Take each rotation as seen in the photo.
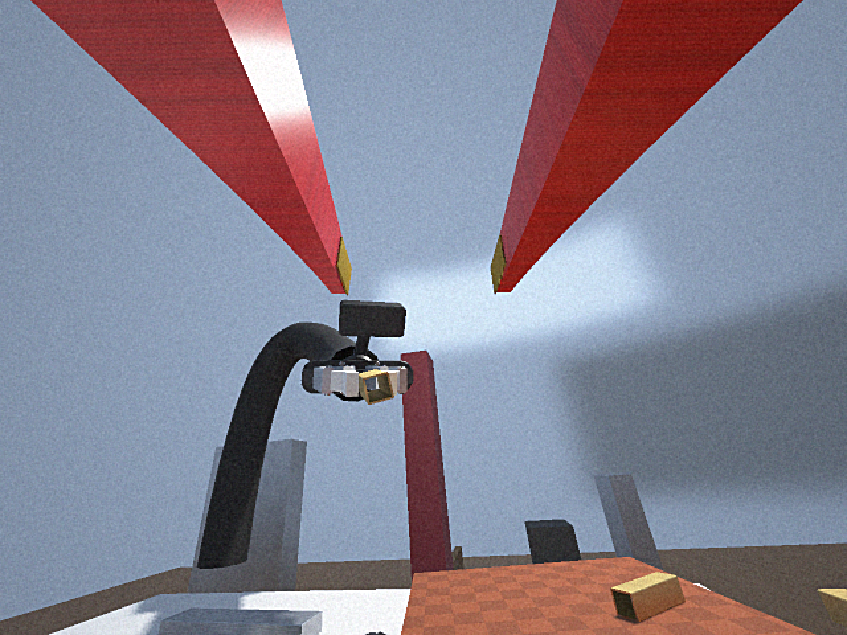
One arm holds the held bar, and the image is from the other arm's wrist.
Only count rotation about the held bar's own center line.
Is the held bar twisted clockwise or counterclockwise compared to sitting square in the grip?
Counterclockwise
